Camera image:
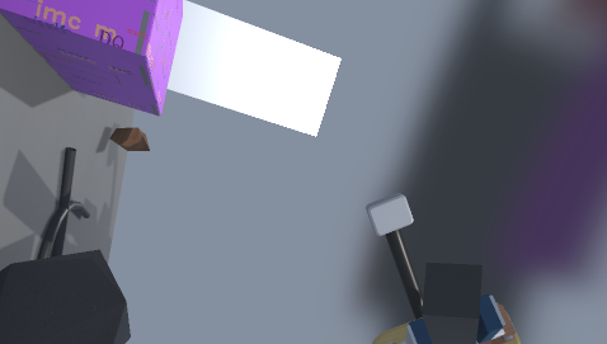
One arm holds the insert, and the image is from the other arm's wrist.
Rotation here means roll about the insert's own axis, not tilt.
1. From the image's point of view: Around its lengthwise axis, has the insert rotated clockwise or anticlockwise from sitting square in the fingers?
Clockwise
